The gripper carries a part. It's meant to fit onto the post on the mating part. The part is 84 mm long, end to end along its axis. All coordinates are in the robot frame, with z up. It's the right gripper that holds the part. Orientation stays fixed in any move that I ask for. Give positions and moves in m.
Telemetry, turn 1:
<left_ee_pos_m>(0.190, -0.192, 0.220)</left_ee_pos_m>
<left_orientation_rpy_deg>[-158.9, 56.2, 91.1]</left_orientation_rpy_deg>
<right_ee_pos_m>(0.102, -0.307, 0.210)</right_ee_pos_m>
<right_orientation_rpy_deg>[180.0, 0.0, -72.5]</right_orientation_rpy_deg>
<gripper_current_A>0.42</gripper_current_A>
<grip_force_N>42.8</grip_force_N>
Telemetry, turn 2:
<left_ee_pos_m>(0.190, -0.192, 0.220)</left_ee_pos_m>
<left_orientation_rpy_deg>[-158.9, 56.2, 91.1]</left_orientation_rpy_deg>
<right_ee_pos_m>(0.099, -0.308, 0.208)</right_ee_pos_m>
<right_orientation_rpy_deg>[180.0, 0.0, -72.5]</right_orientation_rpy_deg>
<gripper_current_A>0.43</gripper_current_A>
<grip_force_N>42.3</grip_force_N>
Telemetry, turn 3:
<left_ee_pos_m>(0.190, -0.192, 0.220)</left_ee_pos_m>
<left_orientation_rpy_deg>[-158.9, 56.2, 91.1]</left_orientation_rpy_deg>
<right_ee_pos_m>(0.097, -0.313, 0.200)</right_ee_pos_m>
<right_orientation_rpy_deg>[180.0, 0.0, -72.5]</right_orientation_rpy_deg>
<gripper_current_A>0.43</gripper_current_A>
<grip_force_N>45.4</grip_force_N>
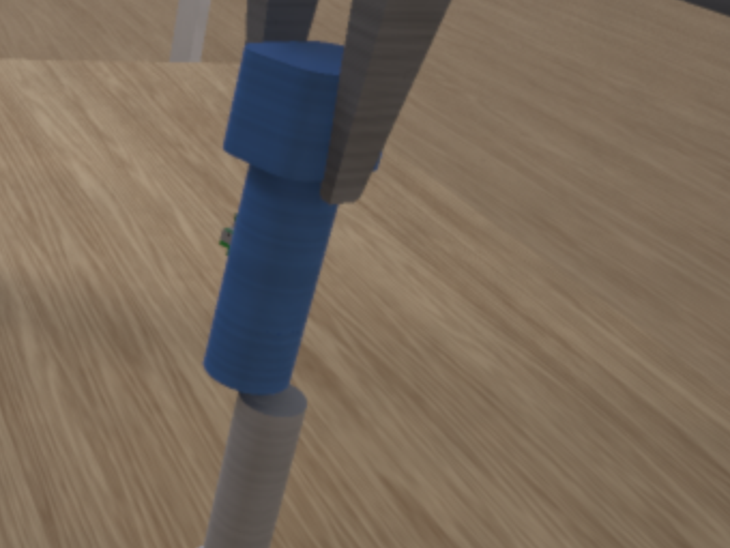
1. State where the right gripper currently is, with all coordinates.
(0.097, -0.313, 0.200)
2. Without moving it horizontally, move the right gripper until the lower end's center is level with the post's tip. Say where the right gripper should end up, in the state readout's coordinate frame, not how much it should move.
(0.097, -0.313, 0.197)
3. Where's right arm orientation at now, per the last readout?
[180.0, 0.0, -72.5]
